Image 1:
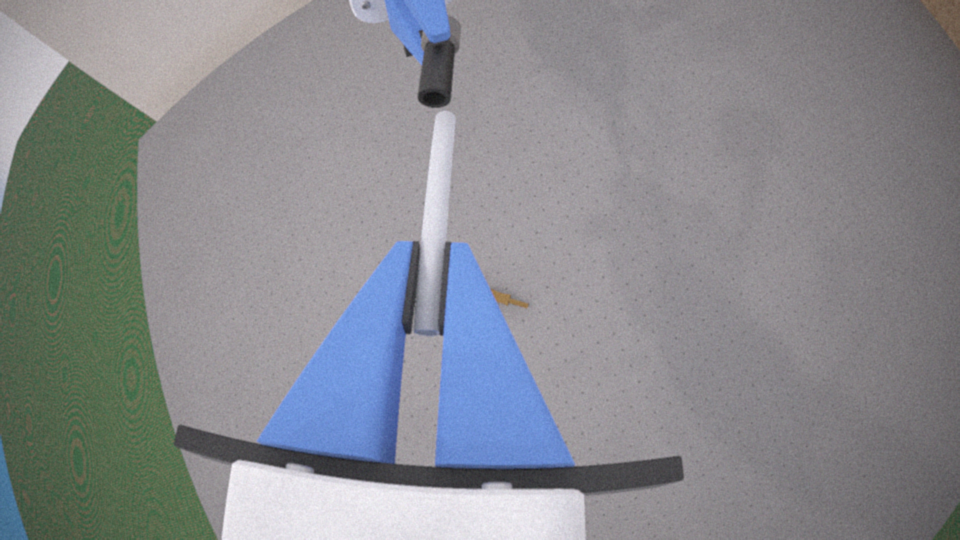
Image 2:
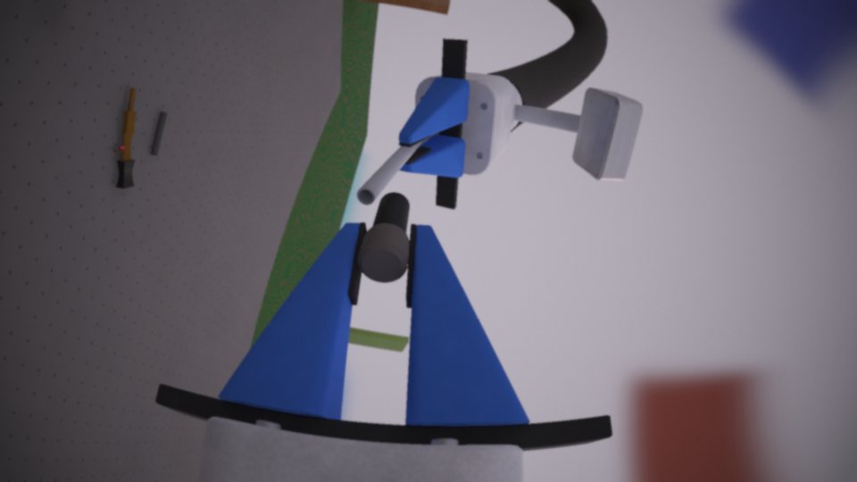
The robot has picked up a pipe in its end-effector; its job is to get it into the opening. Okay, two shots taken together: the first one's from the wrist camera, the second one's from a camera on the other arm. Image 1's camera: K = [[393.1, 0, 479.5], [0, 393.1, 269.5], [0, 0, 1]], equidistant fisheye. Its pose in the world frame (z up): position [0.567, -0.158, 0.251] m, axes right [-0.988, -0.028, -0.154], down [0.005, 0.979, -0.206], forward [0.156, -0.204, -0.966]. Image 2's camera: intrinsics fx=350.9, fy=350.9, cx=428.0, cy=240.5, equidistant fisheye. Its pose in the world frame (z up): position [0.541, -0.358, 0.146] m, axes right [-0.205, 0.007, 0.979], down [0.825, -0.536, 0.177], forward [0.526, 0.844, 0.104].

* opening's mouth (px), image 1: (434, 98)
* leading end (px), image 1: (445, 118)
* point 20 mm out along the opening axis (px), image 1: (429, 147)
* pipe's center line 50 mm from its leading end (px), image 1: (433, 238)
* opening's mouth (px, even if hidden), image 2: (394, 206)
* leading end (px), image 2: (365, 196)
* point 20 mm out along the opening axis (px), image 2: (399, 185)
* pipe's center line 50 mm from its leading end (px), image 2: (401, 155)
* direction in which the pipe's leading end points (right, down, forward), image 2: [-0.21, 0.52, -0.83]
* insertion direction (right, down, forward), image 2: [-0.01, 0.54, -0.84]
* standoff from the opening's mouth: 1 mm
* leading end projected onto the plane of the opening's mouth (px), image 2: (365, 197)
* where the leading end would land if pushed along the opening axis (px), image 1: (445, 116)

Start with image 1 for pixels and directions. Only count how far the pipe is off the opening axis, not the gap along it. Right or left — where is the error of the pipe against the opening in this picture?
Right

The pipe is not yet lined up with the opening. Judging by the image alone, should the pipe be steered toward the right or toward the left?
Toward the left

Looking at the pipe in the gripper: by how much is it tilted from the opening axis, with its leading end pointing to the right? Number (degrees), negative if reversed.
1.3

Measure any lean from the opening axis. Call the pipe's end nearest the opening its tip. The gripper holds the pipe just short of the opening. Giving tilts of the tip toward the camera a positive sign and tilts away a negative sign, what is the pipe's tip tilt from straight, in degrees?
-11.1°

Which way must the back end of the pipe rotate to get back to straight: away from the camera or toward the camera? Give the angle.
Away from the camera, 11.1°

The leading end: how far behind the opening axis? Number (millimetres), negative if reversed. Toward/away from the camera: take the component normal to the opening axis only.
11

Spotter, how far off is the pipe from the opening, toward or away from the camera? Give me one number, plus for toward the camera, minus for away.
-11 mm

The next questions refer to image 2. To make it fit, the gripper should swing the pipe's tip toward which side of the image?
Right

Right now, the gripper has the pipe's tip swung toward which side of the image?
Left
